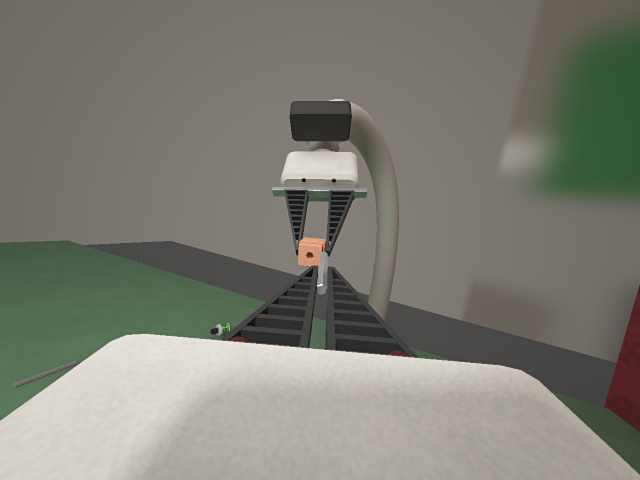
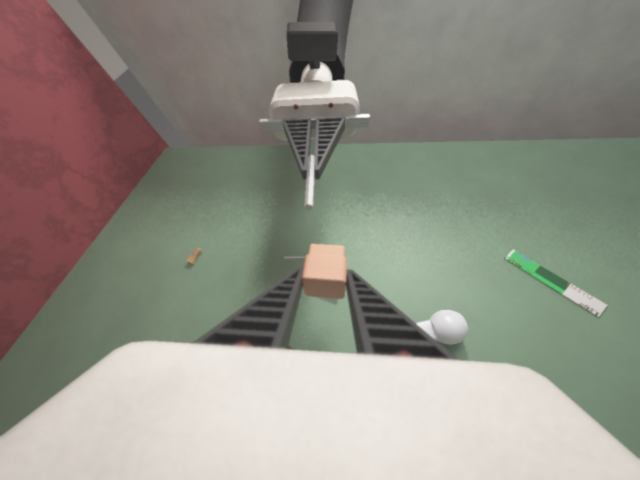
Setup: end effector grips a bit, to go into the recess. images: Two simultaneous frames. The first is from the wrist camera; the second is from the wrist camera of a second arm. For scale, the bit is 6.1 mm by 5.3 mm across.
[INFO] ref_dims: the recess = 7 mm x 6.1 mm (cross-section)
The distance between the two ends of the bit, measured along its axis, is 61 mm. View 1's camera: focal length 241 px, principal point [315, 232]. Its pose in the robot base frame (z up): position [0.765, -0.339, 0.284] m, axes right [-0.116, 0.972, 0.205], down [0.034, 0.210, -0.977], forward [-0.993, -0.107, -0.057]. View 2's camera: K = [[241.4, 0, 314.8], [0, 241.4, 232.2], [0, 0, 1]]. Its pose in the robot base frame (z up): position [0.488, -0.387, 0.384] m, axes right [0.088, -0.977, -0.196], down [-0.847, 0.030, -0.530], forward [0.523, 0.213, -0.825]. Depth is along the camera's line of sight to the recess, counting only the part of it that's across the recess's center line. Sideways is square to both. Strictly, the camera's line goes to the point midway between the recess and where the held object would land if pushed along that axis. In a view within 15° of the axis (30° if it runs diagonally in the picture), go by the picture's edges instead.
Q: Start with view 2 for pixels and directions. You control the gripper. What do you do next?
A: Tilt the bit's rear end 4.9° right, pivoting on its tip. Roll it 22.4° clockwise, as seen from its rear end. Shift the bit 16.2 mm right and 8.1 mm away from the camera. Then guide it straight in.

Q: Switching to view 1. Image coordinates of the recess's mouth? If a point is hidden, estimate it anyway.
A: [309, 255]

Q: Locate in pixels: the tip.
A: [323, 254]

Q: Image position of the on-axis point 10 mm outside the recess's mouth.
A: [307, 259]

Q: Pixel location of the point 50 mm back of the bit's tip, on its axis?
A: [321, 281]

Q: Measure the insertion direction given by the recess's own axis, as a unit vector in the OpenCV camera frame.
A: [0.14, -0.17, 0.98]

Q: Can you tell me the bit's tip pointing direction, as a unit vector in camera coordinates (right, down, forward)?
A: [0.05, -0.19, 0.98]

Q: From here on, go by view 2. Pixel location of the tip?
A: [308, 207]

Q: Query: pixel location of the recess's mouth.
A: [327, 254]

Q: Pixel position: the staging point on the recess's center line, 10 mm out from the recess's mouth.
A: [328, 241]

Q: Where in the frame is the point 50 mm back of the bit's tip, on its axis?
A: [311, 165]

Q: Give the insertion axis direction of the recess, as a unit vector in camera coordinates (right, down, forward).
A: [-0.11, 0.77, -0.63]

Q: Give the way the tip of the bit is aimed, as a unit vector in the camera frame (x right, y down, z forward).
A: [-0.03, 0.76, -0.65]

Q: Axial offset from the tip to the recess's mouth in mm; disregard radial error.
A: 29.7 mm

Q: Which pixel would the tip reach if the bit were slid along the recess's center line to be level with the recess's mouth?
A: [302, 242]

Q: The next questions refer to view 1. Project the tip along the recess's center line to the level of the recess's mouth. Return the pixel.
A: [327, 246]
